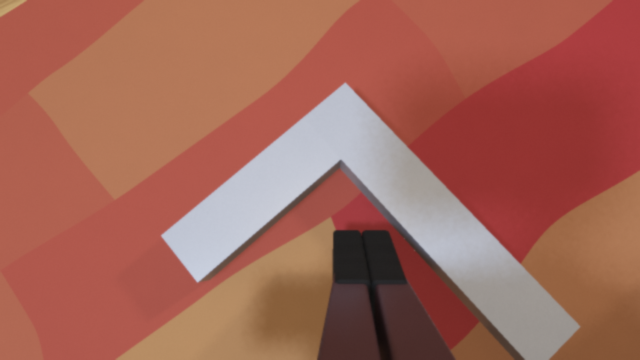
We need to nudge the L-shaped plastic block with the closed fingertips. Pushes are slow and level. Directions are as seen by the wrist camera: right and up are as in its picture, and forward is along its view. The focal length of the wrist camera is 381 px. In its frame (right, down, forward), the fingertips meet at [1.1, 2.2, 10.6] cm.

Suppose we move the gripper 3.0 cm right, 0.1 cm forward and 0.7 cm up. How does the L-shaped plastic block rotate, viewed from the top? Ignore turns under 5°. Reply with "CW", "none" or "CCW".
CCW

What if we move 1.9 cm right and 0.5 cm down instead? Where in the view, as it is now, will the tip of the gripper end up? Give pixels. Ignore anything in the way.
[426, 276]
